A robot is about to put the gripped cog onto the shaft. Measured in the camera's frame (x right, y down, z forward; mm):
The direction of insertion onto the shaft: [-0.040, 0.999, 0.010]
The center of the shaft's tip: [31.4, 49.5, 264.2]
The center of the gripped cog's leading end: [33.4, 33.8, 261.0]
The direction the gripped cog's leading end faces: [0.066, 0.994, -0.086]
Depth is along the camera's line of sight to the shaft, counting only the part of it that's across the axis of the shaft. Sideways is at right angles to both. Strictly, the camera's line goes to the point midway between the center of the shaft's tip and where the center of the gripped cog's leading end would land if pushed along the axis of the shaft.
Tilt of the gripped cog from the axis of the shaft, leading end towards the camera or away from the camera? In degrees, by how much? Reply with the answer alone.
Towards, 5°

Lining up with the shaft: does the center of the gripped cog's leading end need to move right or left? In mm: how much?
Left, 1.8 mm

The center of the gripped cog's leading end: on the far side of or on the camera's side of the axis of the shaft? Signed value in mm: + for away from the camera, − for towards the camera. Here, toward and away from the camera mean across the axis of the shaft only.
-2.8

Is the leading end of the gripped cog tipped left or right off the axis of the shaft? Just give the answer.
Right
